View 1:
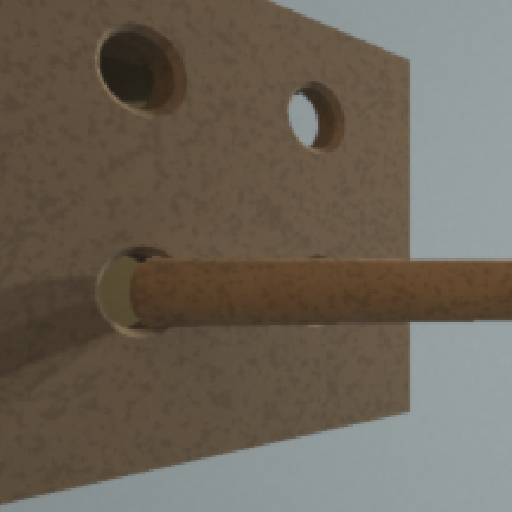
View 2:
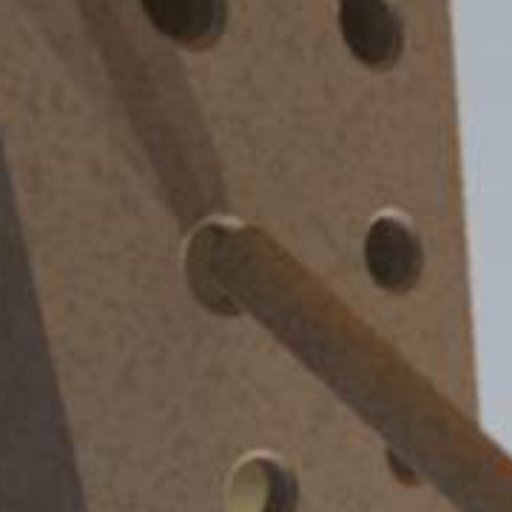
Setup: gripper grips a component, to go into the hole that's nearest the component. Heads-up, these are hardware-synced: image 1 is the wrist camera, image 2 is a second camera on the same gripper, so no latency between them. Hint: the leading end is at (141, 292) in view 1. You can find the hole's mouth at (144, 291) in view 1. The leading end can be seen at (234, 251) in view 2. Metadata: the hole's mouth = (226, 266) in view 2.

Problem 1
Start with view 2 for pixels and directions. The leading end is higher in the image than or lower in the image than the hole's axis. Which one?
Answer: higher
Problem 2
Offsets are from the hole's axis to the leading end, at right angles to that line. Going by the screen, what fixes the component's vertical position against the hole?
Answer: Bring it lower
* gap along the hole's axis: 1.7 mm
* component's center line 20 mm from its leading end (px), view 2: (372, 379)
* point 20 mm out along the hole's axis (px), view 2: (374, 280)
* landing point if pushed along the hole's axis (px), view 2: (222, 250)
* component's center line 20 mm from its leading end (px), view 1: (347, 291)
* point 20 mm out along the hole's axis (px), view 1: (291, 291)
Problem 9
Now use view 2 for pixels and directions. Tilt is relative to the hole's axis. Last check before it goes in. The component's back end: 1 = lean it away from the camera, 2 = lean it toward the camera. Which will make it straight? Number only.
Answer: 2
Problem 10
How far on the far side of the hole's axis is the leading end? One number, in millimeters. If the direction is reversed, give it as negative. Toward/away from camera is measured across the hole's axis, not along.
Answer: -0.3
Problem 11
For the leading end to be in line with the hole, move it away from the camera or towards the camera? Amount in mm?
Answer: 0.3 mm away
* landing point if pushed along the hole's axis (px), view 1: (129, 292)
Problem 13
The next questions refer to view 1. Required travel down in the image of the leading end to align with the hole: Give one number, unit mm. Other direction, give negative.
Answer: -0.1
